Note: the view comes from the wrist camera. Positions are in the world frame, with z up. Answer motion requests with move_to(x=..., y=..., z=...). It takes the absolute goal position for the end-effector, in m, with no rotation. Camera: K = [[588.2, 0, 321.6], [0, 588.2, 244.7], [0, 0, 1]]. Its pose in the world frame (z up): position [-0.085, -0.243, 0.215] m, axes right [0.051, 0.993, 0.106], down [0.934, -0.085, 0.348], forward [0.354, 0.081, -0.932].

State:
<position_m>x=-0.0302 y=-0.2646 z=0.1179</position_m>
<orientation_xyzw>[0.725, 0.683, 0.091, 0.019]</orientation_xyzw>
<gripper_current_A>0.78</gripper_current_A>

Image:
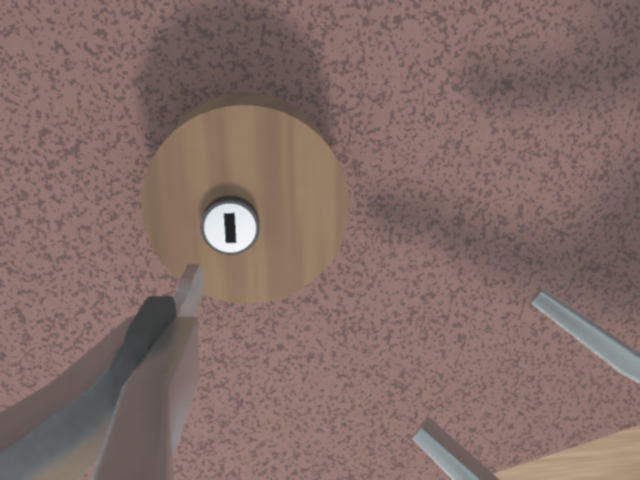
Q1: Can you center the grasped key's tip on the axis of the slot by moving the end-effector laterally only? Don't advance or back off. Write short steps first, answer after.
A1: Now at x=-0.0302 y=-0.2646 z=0.1179
Move by x=0.0020 y=0.0058 z=0.0000
x: -0.0302 + 0.0020 = -0.0282
y: -0.2646 + 0.0058 = -0.2588
z: 0.1179 + 0.0000 = 0.1179
Final answer: move_to(x=-0.0282, y=-0.2588, z=0.1179)
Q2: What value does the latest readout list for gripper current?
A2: 0.78 A
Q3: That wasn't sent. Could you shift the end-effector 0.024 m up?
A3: move_to(x=-0.0302, y=-0.2646, z=0.1419)
